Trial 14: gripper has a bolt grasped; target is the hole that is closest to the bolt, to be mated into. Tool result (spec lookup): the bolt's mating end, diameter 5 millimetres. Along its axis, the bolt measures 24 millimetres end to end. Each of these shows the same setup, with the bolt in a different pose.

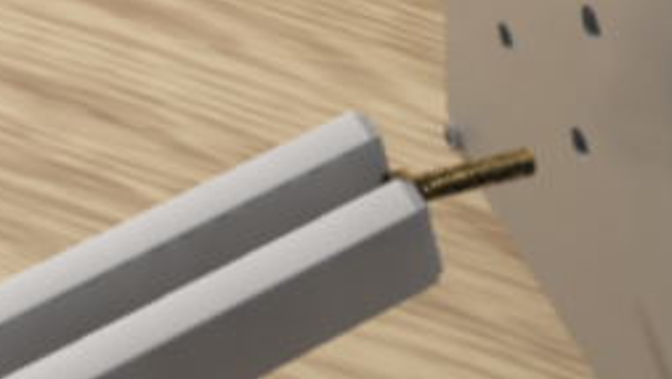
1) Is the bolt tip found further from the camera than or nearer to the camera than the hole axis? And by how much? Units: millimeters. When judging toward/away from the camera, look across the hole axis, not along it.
Further, 0.1 mm
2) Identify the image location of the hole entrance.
(579, 143)
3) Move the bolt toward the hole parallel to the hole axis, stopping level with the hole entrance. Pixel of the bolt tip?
(579, 143)
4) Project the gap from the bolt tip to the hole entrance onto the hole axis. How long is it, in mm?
8.9 mm

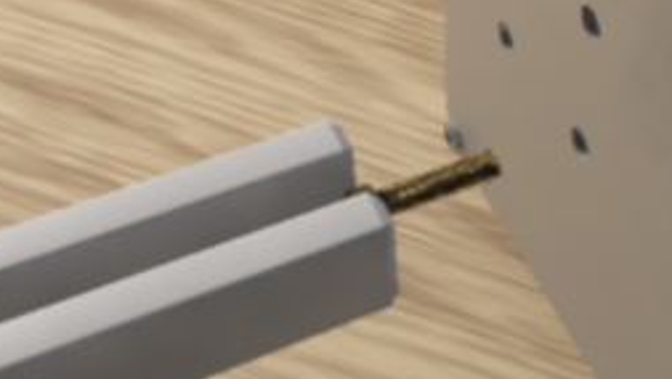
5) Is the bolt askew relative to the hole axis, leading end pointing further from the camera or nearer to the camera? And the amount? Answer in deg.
0.0°
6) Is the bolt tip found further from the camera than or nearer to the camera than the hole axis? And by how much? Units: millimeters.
Nearer, 2.3 mm
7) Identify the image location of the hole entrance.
(579, 143)
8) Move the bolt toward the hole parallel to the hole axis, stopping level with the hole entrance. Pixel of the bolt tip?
(580, 131)
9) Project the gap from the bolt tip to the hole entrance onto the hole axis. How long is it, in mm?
15.5 mm

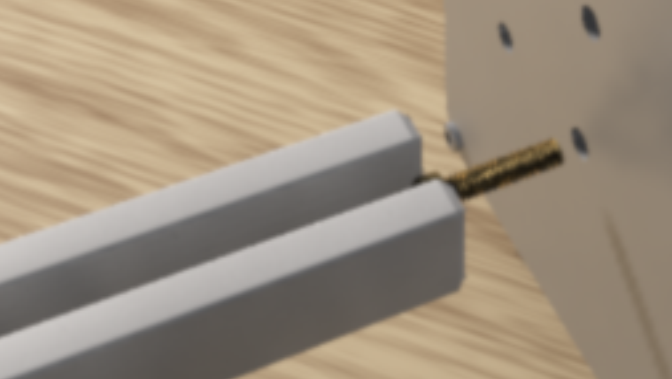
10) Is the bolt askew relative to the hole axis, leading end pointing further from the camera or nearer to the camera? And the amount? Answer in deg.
0.0°
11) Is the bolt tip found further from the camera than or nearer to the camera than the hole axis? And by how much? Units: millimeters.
0.0 mm
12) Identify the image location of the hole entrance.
(579, 143)
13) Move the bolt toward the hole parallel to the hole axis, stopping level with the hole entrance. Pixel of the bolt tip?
(579, 143)
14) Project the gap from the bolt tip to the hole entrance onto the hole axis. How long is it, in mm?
4.1 mm
